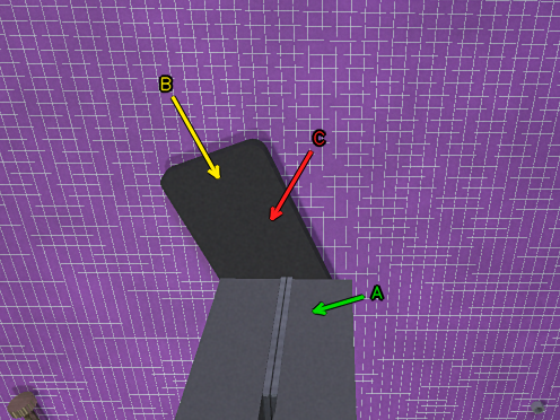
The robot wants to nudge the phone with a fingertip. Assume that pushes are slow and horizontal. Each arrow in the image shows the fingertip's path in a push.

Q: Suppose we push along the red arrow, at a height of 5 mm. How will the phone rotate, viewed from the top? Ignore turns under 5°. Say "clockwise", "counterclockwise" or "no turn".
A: counterclockwise
